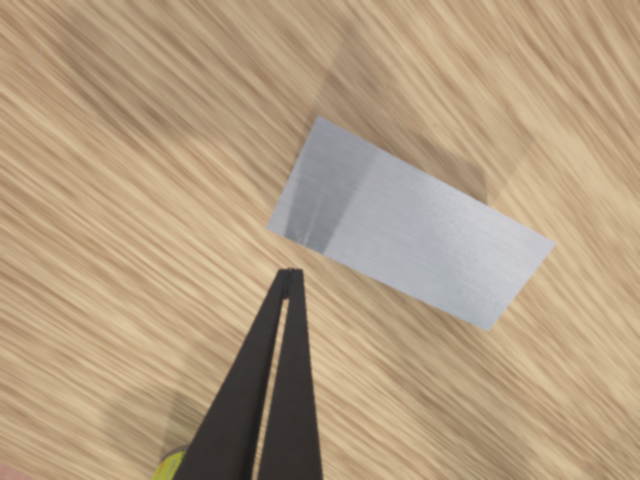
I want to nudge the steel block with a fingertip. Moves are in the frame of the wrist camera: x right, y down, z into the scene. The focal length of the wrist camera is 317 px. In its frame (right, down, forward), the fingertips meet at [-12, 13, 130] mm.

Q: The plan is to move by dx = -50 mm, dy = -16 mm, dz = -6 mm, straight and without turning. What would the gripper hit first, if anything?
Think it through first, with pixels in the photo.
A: Path of the gripper's tip: [291, 272] to [161, 232]
Height above the table: 36 mm to 36 mm
Nothing is in the way.
Answer: Nothing

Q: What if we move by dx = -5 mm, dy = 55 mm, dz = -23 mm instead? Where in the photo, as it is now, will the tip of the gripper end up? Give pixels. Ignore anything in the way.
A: [269, 441]
